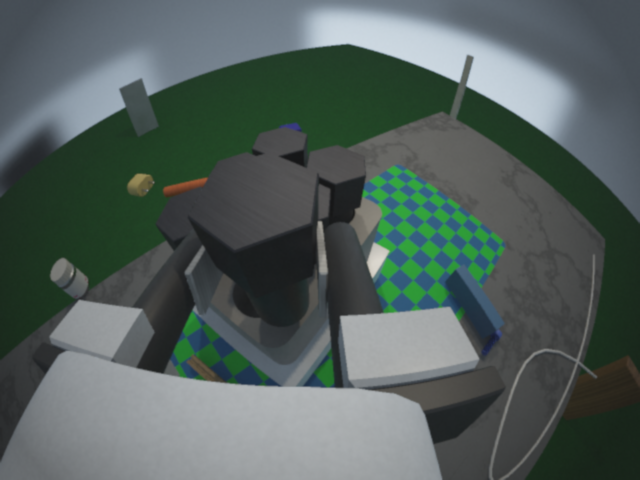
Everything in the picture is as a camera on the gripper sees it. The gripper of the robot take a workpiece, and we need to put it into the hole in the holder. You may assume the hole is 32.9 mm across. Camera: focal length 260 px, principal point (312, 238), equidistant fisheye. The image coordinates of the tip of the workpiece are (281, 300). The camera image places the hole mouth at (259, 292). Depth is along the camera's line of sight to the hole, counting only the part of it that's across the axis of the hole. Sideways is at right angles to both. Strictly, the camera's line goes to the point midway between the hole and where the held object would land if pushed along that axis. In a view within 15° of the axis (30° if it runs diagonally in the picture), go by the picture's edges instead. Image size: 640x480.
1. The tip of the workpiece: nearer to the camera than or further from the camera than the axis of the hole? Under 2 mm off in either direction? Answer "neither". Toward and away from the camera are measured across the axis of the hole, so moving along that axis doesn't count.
Nearer
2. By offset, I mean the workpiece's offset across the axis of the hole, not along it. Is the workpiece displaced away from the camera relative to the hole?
No
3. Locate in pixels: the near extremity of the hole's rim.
(267, 316)
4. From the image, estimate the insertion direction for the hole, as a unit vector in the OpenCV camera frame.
[0.01, 0.60, 0.80]
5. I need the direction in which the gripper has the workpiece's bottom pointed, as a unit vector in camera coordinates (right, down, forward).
[0.01, 0.60, 0.80]
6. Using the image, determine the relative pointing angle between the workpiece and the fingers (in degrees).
64.4°
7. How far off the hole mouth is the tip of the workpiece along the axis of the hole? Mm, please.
12 mm
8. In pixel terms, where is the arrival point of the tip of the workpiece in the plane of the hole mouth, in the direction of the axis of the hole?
(284, 308)
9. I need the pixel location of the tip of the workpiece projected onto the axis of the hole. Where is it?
(255, 283)
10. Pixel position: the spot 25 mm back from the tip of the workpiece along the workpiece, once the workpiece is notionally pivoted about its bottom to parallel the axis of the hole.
(275, 278)
